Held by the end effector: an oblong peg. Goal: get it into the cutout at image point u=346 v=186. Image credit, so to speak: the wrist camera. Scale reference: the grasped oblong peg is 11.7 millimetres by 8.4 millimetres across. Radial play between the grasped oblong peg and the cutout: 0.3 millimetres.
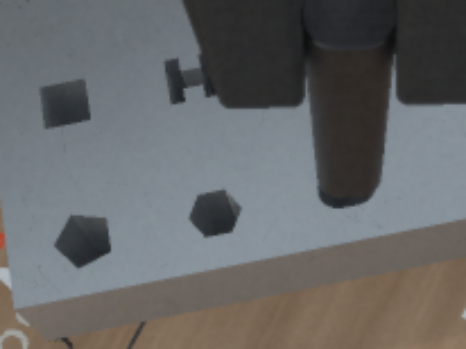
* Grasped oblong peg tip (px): (349, 174)
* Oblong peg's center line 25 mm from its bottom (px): (349, 125)
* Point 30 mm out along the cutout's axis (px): (336, 108)
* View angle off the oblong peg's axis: 17°
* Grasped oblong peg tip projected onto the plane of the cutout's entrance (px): (357, 239)
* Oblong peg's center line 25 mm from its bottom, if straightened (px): (339, 97)
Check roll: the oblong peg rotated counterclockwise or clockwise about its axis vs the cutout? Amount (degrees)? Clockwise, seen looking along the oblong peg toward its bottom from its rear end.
Clockwise, 10°
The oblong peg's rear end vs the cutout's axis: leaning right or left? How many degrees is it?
Right, 2°
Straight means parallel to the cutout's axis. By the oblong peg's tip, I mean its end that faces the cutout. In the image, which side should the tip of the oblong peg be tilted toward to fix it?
Right
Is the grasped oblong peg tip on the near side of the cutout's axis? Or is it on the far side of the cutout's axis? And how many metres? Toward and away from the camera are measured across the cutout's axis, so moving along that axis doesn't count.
Near side, 0.0120 m
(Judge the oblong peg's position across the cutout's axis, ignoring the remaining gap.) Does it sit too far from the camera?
No.
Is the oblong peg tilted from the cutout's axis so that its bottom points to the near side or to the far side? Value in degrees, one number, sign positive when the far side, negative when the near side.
11
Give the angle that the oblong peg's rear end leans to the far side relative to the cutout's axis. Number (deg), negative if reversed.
-11
